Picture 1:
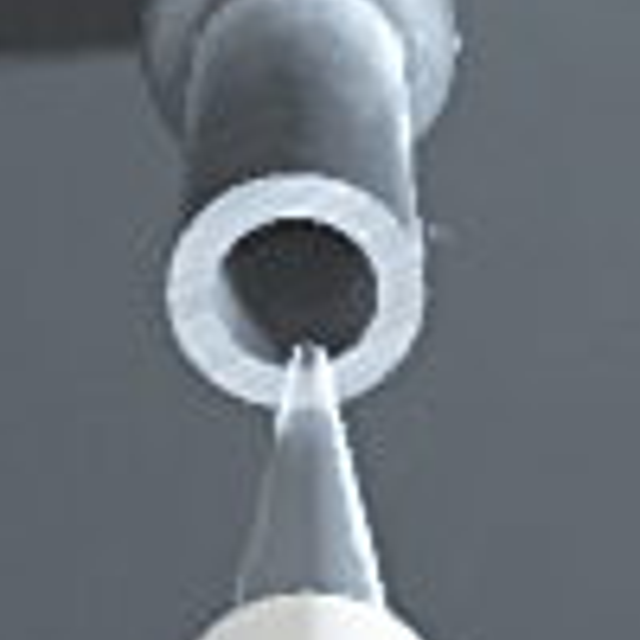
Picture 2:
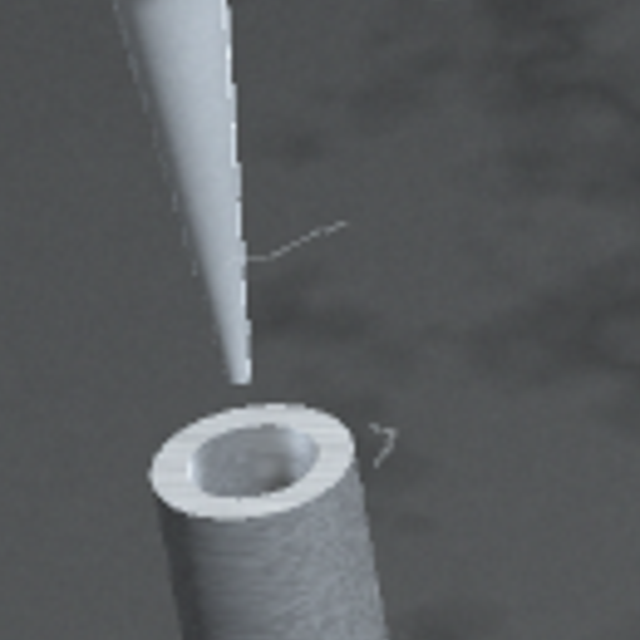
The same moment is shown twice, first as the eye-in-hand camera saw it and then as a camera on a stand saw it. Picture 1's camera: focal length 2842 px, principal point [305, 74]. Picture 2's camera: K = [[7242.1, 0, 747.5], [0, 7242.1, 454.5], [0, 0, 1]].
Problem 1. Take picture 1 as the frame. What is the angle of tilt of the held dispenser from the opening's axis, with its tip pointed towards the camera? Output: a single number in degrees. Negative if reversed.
0
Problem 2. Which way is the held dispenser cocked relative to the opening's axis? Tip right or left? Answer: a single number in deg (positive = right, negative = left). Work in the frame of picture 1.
0
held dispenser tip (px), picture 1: [309, 356]
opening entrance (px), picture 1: [295, 293]
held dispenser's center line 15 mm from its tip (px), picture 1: [308, 487]
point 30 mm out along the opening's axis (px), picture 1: [293, 559]
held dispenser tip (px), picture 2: [239, 378]
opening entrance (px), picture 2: [252, 461]
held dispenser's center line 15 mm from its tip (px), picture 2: [206, 197]
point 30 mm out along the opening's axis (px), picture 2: [185, 100]
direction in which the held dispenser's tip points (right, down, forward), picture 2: [0.11, 0.83, 0.54]
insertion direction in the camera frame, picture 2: [0.12, 0.83, 0.54]
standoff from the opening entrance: 8 mm
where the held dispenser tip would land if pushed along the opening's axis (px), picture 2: [255, 466]
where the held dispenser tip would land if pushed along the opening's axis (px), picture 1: [309, 298]
